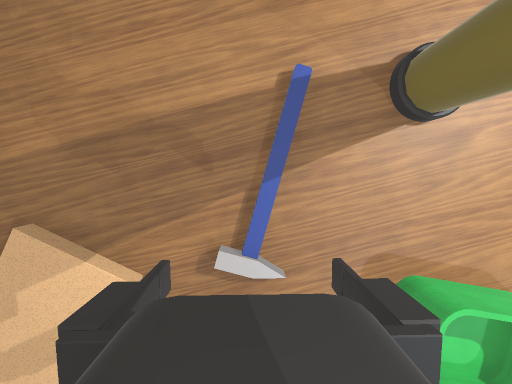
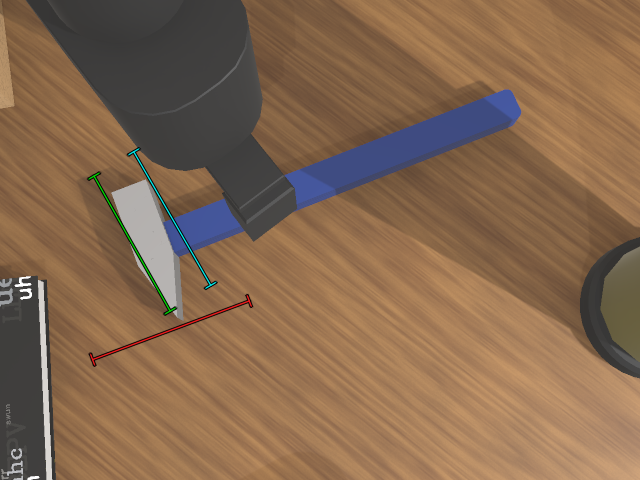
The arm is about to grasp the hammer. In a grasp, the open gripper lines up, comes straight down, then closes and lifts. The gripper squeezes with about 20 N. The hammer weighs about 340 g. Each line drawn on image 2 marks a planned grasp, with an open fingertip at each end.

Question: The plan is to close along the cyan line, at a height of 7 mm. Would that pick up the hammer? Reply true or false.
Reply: true
